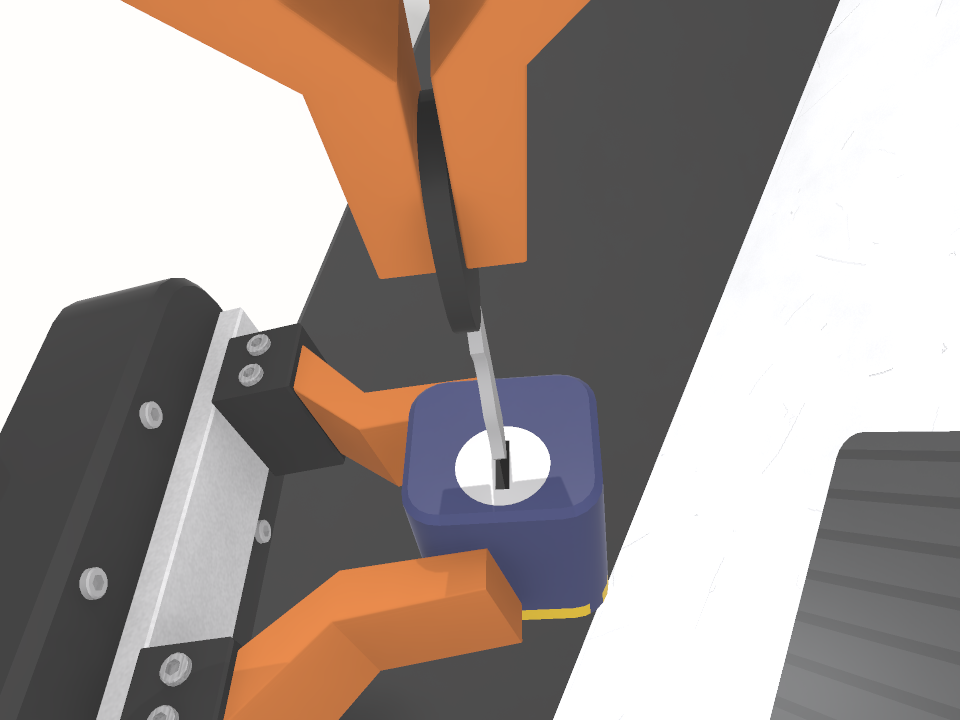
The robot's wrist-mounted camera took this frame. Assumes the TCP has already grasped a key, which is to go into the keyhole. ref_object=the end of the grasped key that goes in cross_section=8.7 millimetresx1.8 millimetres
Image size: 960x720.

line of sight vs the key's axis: 43°
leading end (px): [500, 452]
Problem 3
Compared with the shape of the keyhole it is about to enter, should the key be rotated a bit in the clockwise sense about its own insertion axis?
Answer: Yes
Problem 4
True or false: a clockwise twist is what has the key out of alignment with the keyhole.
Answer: False
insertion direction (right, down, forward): [0.13, 0.66, 0.74]
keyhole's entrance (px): [502, 464]
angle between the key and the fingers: 10°
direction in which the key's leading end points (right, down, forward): [0.15, 0.75, 0.65]
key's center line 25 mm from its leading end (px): [474, 325]
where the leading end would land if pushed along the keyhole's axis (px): [502, 464]
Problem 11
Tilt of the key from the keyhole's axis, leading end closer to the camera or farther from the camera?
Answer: closer
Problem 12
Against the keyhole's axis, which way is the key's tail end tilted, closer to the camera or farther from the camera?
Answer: farther
